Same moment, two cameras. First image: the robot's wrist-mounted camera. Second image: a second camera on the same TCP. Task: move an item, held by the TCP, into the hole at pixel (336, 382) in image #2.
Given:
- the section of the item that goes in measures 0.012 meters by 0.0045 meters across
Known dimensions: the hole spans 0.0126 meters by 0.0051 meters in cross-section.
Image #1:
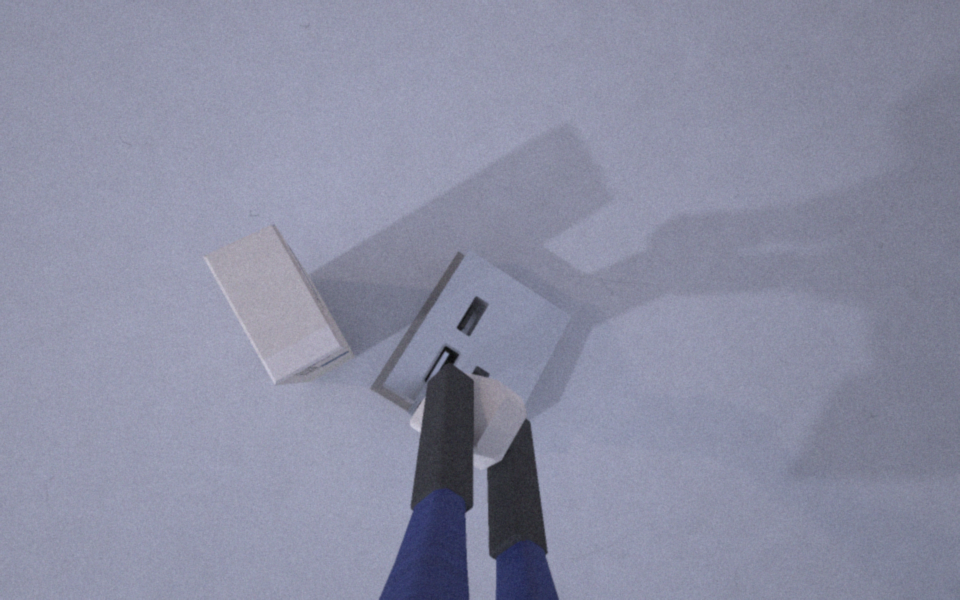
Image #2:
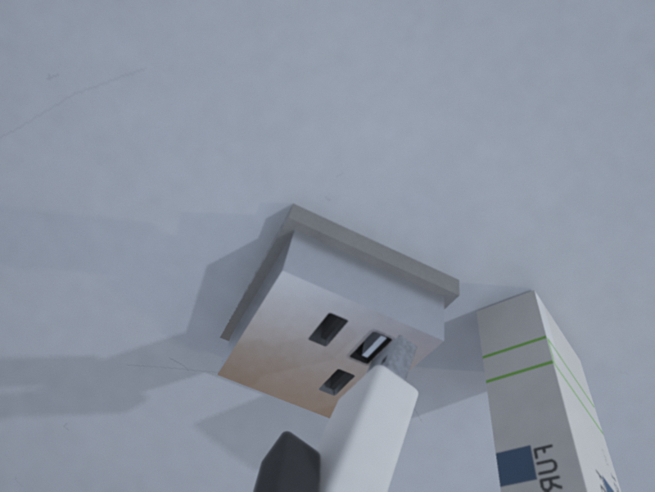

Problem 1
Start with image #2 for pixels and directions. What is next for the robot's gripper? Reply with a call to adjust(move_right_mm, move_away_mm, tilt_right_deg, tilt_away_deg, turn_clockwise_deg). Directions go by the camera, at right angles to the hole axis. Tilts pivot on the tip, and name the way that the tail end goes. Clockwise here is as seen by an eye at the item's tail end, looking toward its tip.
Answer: adjust(-12.5, 27.4, 13, 8, -2)
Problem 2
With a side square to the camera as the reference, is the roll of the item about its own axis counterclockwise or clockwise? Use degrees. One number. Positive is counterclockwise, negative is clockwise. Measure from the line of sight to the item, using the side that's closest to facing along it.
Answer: -18
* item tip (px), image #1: (424, 398)
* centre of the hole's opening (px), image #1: (472, 316)
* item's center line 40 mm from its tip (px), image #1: (488, 423)
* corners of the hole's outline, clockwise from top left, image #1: (475, 295), (489, 304), (469, 337), (455, 328)
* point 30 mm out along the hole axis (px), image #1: (499, 294)
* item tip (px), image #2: (393, 353)
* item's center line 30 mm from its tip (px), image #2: (346, 474)
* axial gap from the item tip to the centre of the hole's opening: 7.9 mm
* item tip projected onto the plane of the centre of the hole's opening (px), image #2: (396, 324)
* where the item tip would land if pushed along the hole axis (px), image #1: (420, 399)
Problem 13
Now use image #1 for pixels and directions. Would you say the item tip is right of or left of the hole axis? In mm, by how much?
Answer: left, 15.7 mm
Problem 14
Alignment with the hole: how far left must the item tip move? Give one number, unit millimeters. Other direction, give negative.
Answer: -15.7
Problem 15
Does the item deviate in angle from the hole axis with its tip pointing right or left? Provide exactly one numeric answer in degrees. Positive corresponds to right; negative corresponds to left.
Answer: -12
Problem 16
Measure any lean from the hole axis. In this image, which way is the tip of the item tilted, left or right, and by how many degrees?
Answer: Left, 12 degrees
